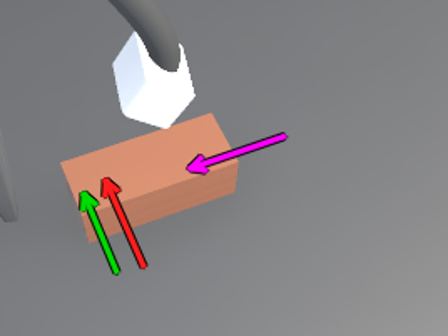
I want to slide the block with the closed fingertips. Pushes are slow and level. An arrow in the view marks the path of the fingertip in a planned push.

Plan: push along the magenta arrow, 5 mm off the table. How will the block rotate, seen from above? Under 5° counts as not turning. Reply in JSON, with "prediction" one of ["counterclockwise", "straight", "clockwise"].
{"prediction": "straight"}
